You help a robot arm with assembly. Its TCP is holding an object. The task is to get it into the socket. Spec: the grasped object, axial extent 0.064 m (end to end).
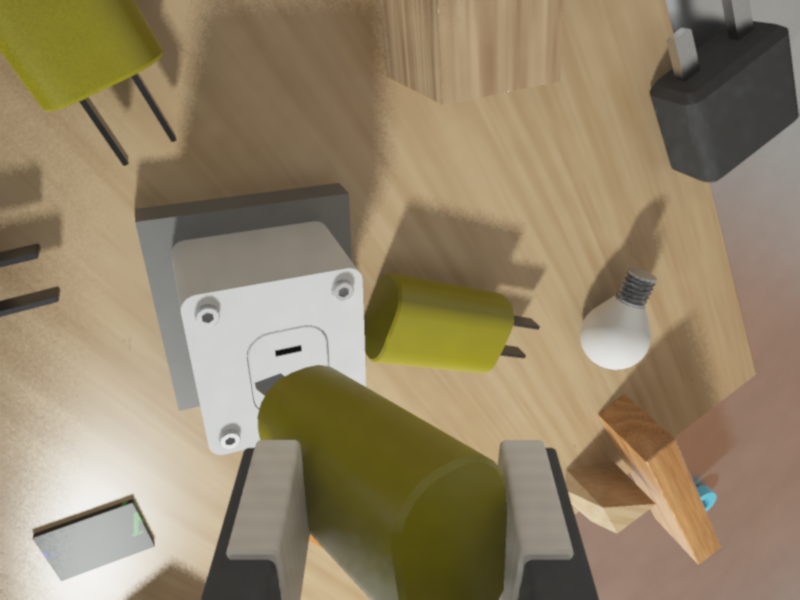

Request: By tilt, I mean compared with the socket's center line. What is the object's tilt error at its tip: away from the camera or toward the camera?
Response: The tip is off by 11° away from the camera.
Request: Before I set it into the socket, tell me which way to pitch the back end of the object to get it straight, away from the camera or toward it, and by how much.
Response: Away from the camera by 11°
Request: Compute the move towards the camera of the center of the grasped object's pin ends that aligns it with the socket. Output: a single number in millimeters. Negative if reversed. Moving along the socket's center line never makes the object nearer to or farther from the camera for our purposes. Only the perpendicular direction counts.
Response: -8
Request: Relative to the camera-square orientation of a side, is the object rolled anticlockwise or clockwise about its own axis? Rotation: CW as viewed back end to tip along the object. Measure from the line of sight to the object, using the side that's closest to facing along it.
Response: Clockwise
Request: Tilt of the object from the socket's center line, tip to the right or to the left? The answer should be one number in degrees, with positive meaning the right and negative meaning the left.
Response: -16
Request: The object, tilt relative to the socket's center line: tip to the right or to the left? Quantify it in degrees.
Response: 16 deg left
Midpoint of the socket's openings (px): x=290, y=370
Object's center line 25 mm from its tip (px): x=326, y=448
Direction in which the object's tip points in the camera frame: [-0.57, -0.19, 0.79]
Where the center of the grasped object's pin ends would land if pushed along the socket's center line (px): x=256, y=357
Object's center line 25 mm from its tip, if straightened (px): x=299, y=485
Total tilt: 20 deg
